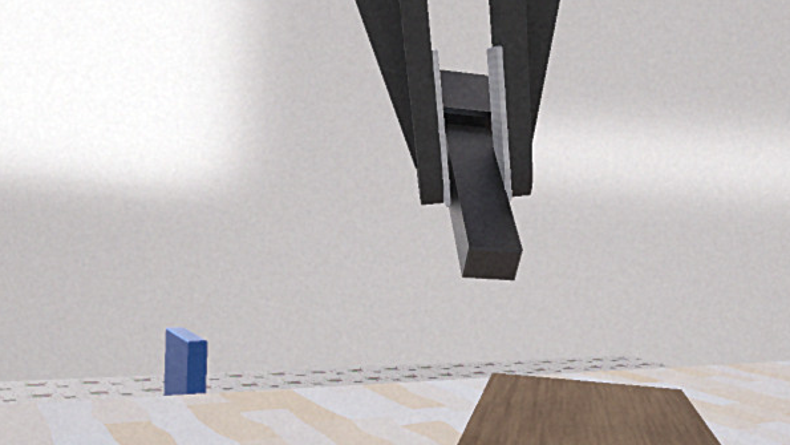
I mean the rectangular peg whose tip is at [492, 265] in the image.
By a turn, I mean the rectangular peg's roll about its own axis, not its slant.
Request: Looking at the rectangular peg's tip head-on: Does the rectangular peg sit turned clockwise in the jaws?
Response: Yes
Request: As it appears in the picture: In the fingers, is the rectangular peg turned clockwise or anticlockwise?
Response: Clockwise
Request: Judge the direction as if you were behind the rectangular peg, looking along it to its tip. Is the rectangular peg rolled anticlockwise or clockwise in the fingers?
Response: Anticlockwise
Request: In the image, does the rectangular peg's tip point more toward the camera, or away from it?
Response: Toward
